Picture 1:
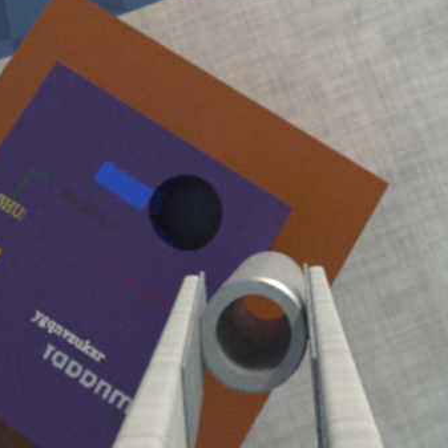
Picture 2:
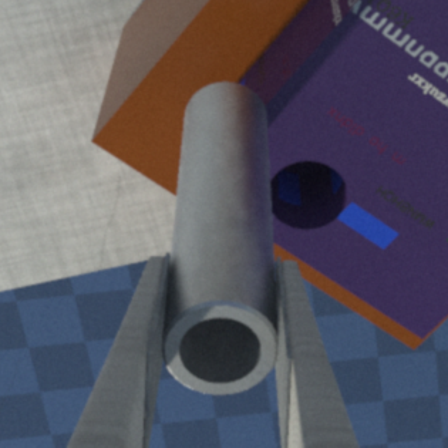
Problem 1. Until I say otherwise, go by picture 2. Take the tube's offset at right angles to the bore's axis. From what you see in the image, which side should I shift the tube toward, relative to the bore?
The right
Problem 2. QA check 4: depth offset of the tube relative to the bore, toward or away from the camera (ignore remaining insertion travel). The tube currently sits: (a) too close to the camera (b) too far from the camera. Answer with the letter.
a
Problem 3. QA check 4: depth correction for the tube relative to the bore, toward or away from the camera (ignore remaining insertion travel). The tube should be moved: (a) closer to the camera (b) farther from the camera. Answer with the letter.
b
